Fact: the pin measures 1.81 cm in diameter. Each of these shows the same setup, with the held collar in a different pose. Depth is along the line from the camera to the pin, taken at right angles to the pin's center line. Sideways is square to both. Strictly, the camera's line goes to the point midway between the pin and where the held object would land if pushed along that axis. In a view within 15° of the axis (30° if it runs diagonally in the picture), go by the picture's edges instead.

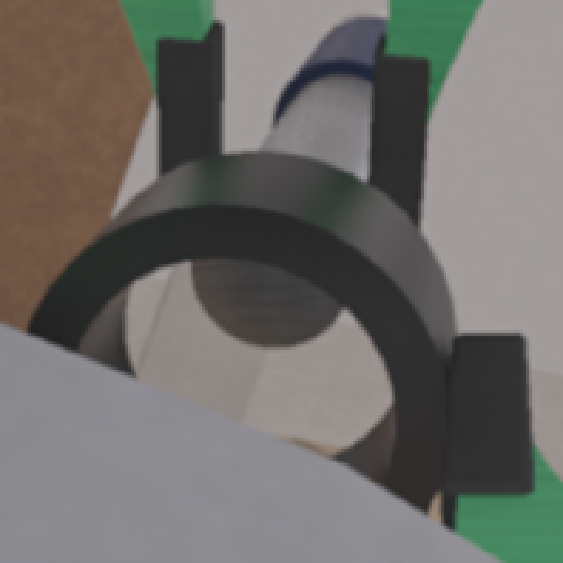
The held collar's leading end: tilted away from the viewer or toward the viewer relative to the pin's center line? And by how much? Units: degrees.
0°
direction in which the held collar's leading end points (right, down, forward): [0.08, -0.20, 0.98]
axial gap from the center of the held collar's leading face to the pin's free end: 16.5 mm

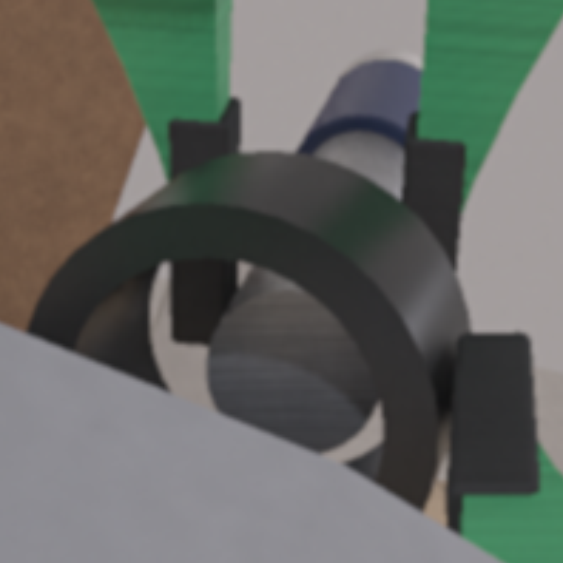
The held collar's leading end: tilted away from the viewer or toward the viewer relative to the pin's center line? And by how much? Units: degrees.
toward, 3°
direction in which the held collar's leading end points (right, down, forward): [0.22, -0.20, 0.95]
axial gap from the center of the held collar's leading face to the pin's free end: 4.2 mm

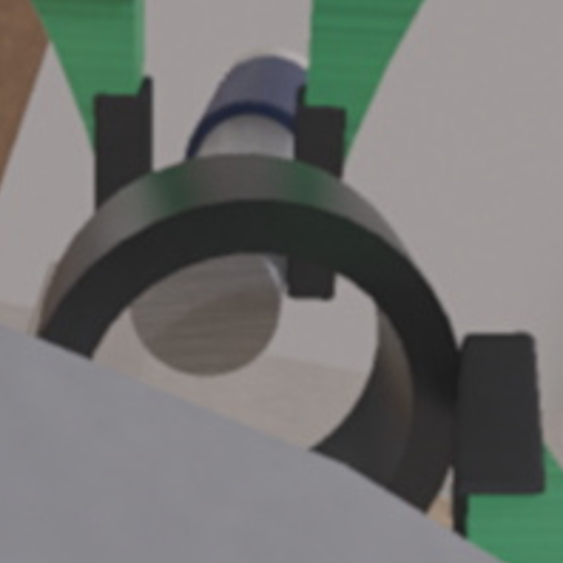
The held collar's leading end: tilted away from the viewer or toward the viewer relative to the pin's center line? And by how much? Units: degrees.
away, 4°
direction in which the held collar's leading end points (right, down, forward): [-0.18, -0.17, 0.97]
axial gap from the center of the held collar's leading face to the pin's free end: 28.5 mm

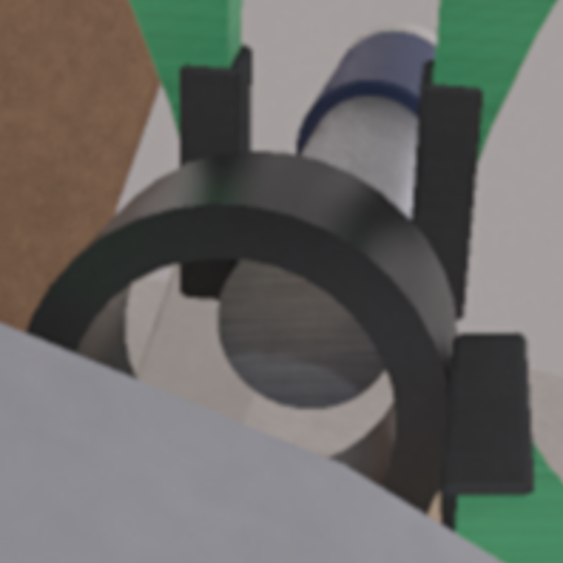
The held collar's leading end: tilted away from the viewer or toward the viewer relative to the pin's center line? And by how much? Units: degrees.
0°
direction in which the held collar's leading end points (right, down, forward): [0.08, -0.20, 0.98]
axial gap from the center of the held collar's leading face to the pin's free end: 2.7 mm

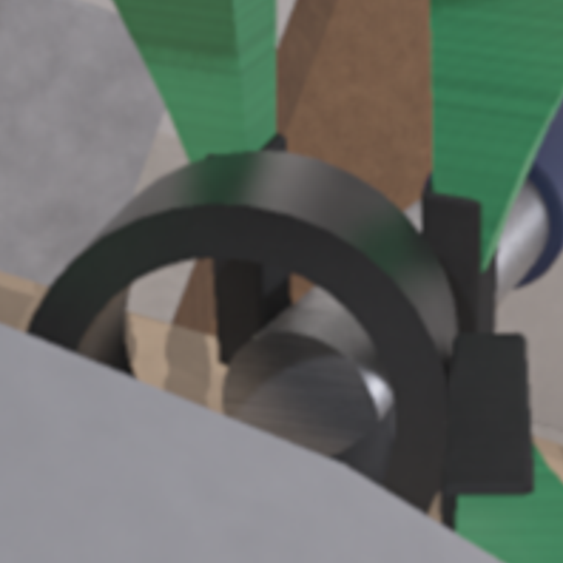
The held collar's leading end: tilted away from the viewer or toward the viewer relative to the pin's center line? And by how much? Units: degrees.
away, 13°
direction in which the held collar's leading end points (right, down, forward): [0.08, -0.20, 0.98]
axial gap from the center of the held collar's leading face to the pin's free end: 5.5 mm

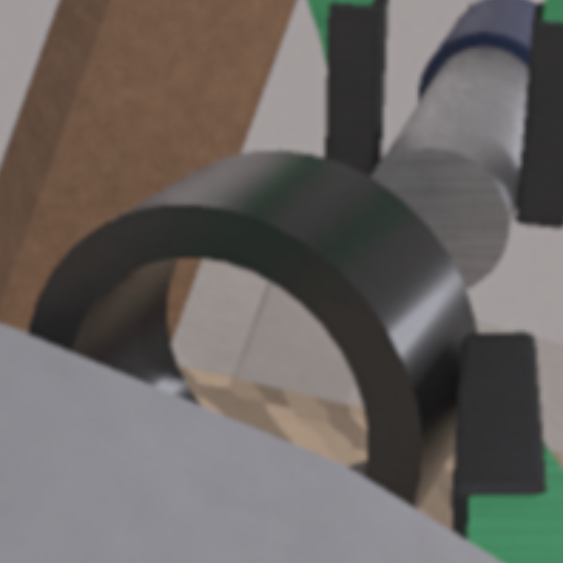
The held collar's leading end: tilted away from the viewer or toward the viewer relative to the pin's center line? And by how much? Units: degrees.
toward, 5°
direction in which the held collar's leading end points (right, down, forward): [0.33, -0.21, 0.92]
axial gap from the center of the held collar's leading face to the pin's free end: 29.4 mm

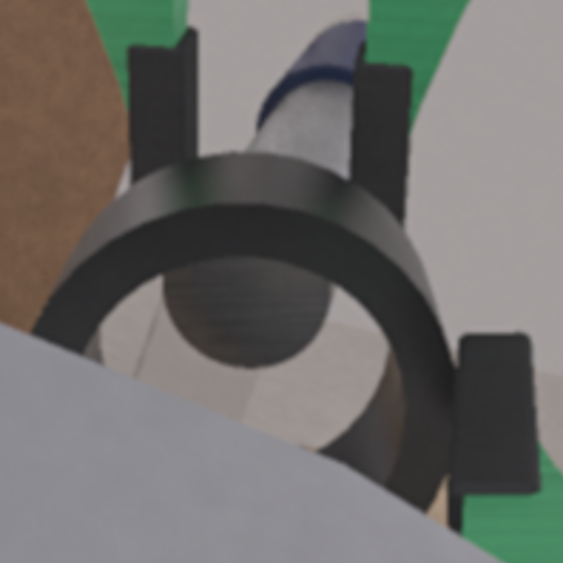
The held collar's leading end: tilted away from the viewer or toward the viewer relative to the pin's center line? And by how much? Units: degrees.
away, 5°
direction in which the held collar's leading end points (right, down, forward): [-0.08, -0.19, 0.98]
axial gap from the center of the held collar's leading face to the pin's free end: 10.5 mm
